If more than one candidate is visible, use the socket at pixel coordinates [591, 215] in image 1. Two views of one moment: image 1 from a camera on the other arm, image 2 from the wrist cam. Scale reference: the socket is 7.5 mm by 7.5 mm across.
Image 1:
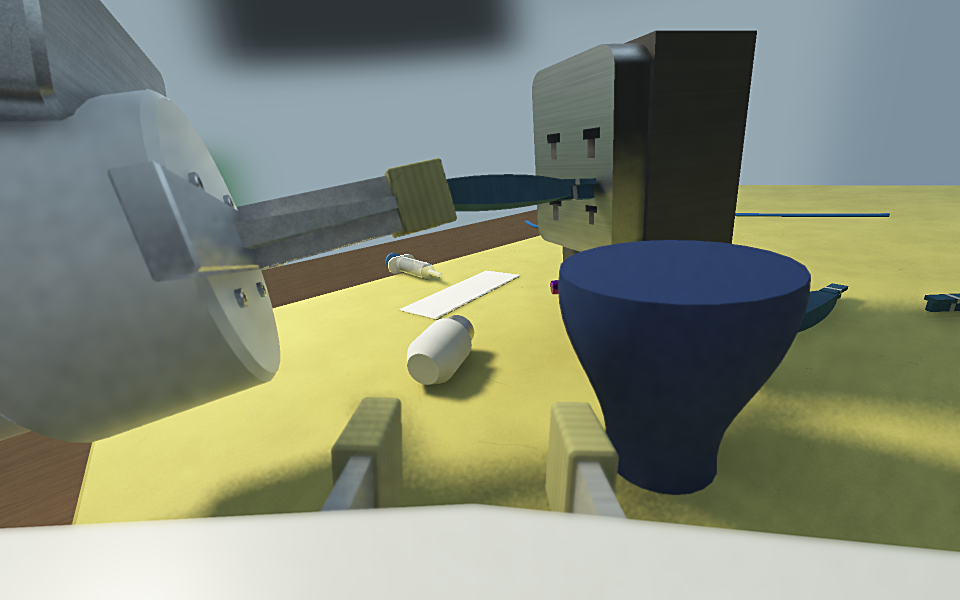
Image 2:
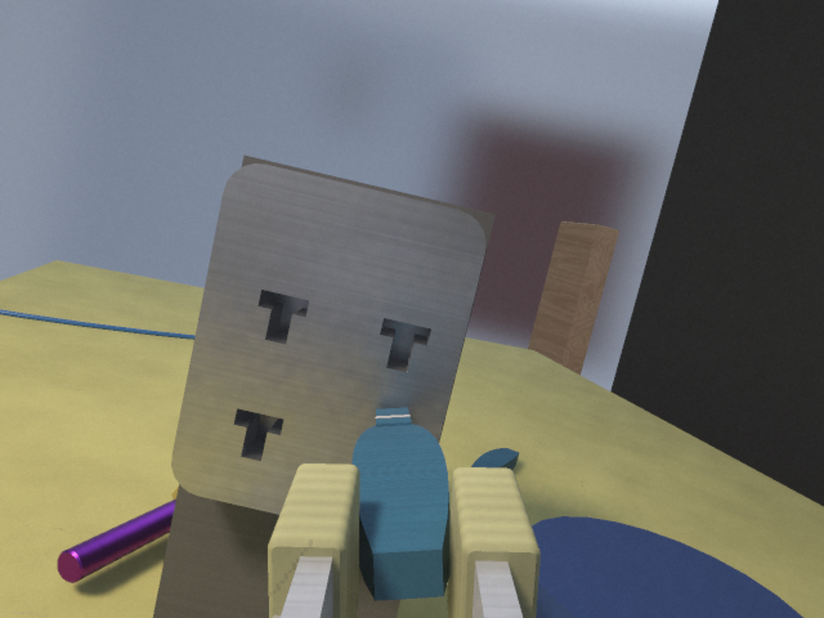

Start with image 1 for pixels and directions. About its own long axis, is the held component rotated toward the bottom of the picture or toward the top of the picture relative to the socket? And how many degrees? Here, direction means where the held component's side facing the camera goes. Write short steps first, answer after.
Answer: Across its tip, its midline runs from (590, 180) to (592, 198)
Matched to the socket, that would run from (592, 180) to (590, 198)
So it's rolled about 15° toward the top of the picture
Final answer: up, 15°
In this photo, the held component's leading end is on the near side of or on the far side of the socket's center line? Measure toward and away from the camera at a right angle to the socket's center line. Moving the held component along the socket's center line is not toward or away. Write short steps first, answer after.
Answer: Image 1: tip at (591, 189), socket at (591, 215)
Image 2: tip at (392, 423), socket at (374, 463)
Let g be the gap along the axis, d the offset away from image 1's camera, and s the offset downward in image 1
s ≈ -9.7 mm
In image 1 it looks -1.2 mm out along the axis: 0.82 g + 0.58 d + 0.02 s = -1.2
In image 2 it looks 2.0 mm across the axis (right is positive): -0.99 d + 0.14 s = 2.0
Solving: g = 1.2 mm, d = -3.4 mm
Final answer: near side
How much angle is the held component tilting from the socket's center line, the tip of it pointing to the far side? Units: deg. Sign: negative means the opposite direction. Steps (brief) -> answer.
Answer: If it were straight, the held component would be seen about 54° from end-on
It's seen about 51° from end-on
Its back end leans 54 - 51 = 3° to the near side, so its tip points to the far side
Final answer: 3
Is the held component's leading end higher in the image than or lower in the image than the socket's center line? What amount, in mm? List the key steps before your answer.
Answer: Tip at (591, 189), socket at (591, 215)
Gap along the axis ≈ 1.2 mm
Pushed straight in, it lands at (594, 189)
Its miss has a component of 25.2 px toward the top of the picture
Scale that way ≈ 2.59 px/mm
Offset = 25.2 / 2.59 = 9.7 mm
Final answer: higher, 9.7 mm
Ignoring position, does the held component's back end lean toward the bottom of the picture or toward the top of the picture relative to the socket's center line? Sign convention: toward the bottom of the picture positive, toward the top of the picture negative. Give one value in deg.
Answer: -5
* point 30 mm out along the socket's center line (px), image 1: (524, 226)
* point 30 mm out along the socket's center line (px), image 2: (361, 525)
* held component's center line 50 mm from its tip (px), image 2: (400, 502)
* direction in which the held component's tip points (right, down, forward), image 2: [-0.05, -0.04, 1.00]
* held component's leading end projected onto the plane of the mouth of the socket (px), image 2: (392, 422)
